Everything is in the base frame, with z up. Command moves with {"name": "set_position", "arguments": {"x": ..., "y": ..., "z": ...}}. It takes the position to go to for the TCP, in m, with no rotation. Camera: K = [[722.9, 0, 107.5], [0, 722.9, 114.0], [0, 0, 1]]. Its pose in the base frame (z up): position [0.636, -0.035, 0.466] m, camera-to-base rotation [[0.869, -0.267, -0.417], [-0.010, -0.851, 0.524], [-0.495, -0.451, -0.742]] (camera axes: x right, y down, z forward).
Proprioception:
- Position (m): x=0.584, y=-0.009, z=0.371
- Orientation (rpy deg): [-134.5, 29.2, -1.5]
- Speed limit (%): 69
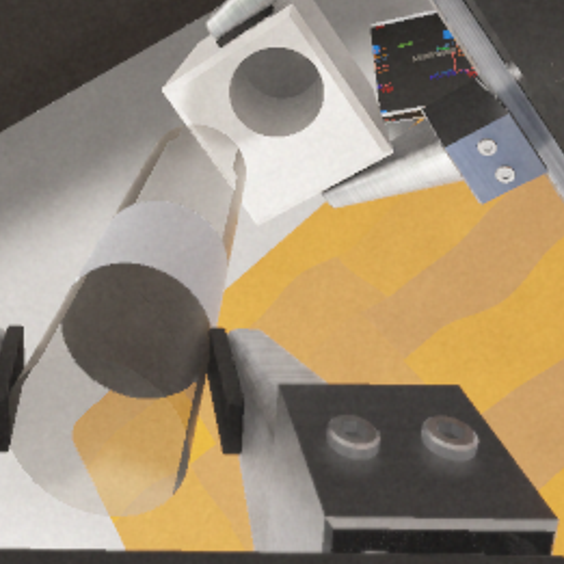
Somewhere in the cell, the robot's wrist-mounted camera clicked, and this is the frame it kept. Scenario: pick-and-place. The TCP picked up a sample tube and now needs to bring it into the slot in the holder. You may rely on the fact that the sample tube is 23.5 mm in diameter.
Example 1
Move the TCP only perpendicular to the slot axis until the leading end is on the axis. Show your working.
Now at x=0.584, y=-0.009, z=0.371
Move by x=0.020, y=0.006, z=0.003
x: 0.584 + 0.020 = 0.604
y: -0.009 + 0.006 = -0.003
z: 0.371 + 0.003 = 0.374
Final answer: {"name": "set_position", "arguments": {"x": 0.604, "y": -0.003, "z": 0.374}}

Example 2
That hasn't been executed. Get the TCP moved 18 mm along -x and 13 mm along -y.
{"name": "set_position", "arguments": {"x": 0.566, "y": -0.022, "z": 0.371}}
